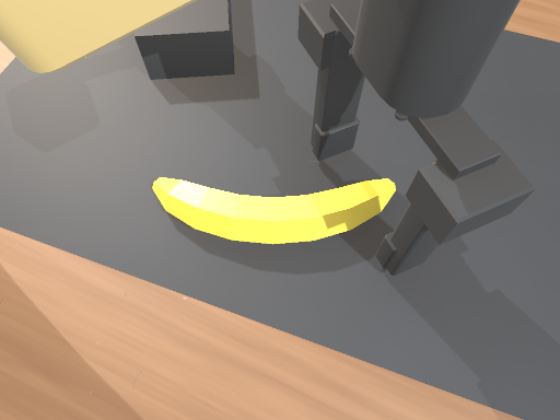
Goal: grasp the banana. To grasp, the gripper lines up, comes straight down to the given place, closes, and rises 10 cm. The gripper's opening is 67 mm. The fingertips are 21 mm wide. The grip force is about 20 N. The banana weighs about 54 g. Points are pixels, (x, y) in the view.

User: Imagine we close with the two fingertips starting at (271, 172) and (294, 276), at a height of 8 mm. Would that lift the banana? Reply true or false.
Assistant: true
